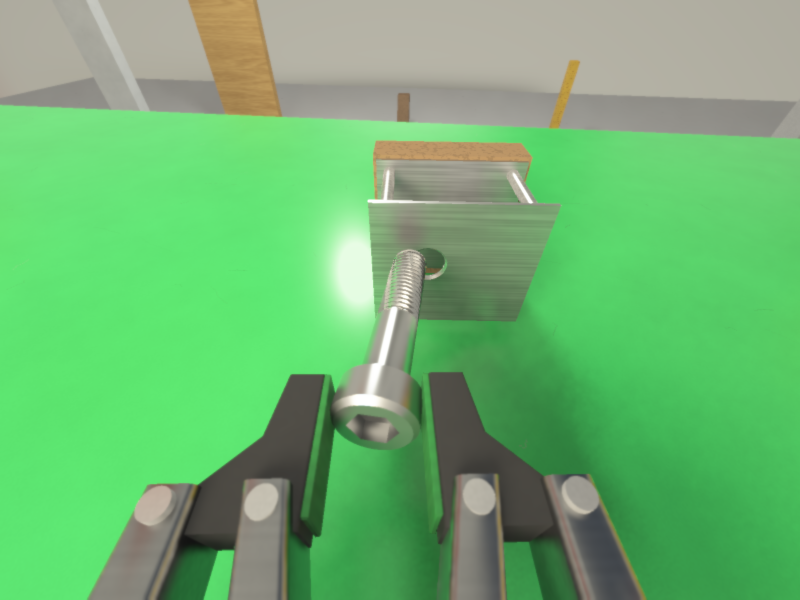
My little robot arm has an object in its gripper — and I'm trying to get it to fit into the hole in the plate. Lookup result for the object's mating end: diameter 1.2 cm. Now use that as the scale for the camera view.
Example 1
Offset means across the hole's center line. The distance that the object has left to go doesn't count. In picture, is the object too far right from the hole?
No
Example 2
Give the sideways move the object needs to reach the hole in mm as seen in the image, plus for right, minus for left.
+6.4 mm
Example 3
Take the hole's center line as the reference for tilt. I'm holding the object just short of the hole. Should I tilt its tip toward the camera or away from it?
Toward the camera.
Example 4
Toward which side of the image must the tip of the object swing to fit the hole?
Left
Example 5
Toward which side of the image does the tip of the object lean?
Right
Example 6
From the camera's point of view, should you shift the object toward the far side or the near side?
The far side
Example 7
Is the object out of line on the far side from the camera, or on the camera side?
On the camera side, 7.3 mm.
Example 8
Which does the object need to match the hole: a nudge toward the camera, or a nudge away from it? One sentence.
It needs a nudge away from the camera.
